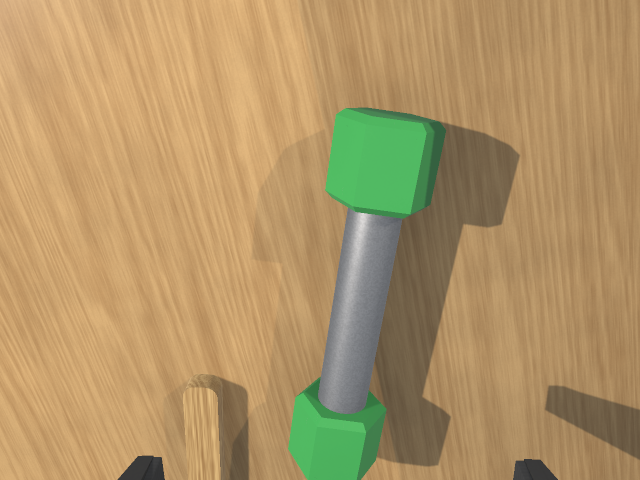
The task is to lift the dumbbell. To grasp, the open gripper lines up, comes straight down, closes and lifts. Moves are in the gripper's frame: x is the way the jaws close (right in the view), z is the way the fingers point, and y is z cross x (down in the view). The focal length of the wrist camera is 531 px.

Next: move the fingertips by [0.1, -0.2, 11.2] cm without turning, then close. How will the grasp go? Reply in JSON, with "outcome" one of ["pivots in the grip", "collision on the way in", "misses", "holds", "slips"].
{"outcome": "holds"}

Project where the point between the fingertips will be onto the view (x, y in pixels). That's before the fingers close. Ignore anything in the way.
[338, 292]

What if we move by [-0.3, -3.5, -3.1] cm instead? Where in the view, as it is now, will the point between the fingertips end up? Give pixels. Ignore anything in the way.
[321, 453]

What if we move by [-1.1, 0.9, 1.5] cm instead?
[300, 464]
